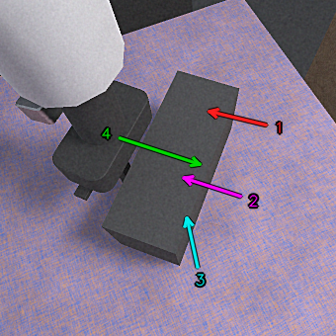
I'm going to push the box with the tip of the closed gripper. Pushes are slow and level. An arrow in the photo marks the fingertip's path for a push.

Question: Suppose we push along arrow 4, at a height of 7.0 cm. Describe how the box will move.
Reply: It slides along with almost no turn.
